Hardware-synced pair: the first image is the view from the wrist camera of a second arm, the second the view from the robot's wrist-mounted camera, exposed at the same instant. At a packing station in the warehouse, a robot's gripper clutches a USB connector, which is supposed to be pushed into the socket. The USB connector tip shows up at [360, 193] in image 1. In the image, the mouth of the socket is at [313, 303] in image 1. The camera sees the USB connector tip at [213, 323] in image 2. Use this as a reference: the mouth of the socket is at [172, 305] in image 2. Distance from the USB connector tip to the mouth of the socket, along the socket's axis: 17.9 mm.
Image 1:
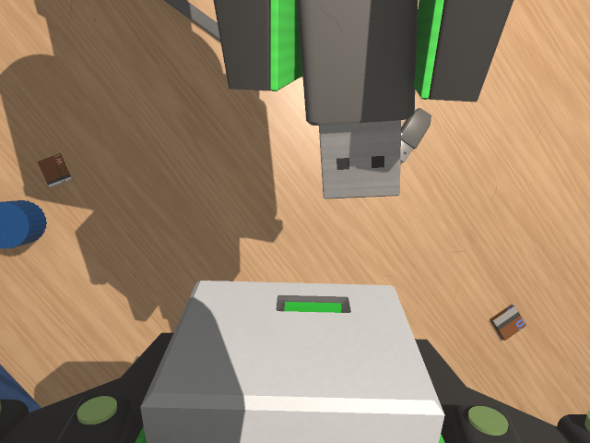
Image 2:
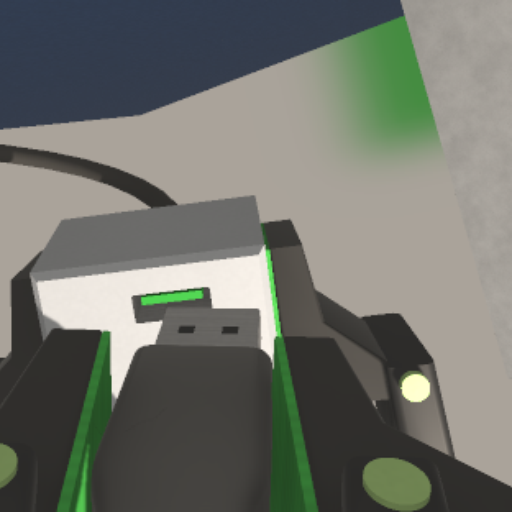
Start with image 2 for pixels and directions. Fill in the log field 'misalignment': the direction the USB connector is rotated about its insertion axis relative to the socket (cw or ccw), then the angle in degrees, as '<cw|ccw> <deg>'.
cw 5

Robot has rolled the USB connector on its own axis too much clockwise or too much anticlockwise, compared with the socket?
clockwise

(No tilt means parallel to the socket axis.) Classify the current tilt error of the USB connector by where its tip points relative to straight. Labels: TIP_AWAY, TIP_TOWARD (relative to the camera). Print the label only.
TIP_TOWARD

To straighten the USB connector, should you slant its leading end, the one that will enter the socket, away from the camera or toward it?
away

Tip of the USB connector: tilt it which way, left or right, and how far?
6° to the left

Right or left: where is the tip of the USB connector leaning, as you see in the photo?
right

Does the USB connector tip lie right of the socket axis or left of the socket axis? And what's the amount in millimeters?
right, 6.0 mm

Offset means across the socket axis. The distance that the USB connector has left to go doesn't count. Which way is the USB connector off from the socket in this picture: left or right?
right

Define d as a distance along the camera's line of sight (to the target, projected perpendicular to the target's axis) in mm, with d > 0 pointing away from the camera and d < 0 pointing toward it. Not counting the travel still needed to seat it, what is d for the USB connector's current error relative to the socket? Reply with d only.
-6.7

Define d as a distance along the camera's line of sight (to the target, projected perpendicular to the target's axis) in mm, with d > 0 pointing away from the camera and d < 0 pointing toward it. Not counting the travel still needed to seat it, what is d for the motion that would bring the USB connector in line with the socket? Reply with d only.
6.7

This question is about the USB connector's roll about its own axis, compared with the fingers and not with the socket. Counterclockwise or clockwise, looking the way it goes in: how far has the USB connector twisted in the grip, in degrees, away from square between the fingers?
counterclockwise, 5 degrees

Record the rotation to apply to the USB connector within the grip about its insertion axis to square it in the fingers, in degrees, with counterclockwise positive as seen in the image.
-5°

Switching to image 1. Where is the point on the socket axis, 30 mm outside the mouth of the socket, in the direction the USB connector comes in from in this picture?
[321, 121]

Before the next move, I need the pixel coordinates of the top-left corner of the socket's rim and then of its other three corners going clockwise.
[277, 295], [348, 296], [351, 313], [276, 311]

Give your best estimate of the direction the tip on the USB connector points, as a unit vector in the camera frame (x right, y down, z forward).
[0.09, 0.91, 0.40]

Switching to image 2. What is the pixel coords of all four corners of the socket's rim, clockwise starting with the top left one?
[131, 295], [209, 286], [213, 314], [135, 323]

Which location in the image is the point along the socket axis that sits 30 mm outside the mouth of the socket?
[158, 424]

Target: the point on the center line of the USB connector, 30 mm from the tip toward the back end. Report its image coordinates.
[179, 492]

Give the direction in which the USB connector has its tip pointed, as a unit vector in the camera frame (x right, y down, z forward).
[0.15, -0.23, 0.96]

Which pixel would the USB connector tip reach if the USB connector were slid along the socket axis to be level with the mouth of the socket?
[213, 267]

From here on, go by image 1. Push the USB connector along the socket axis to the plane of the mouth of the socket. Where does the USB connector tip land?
[352, 287]
